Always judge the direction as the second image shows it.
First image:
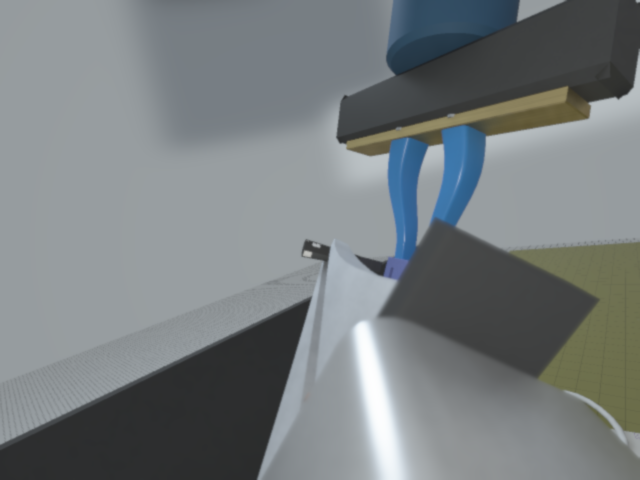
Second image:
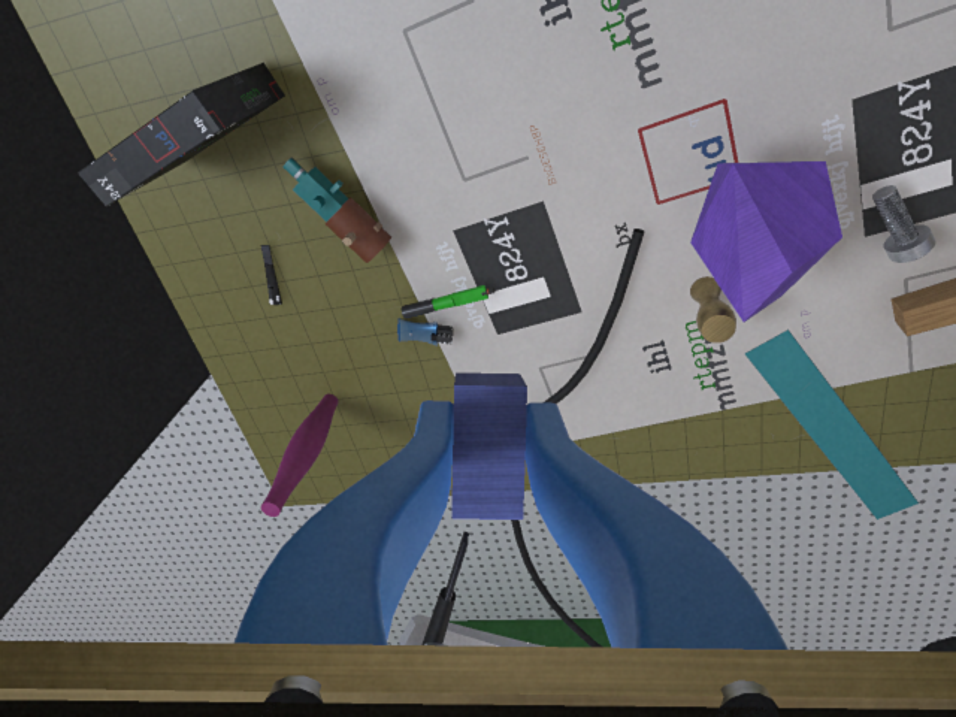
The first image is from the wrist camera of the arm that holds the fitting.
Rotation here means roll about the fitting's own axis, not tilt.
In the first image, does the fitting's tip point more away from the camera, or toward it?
Away
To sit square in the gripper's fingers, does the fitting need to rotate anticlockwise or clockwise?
Anticlockwise
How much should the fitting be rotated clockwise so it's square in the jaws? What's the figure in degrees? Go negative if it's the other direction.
-21
